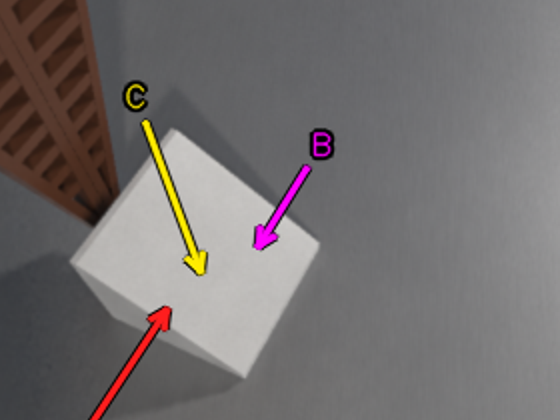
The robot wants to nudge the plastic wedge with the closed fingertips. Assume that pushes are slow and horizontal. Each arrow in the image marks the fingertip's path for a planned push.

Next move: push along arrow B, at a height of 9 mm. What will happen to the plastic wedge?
It slides, and turns clockwise by about 20° (seen from above).
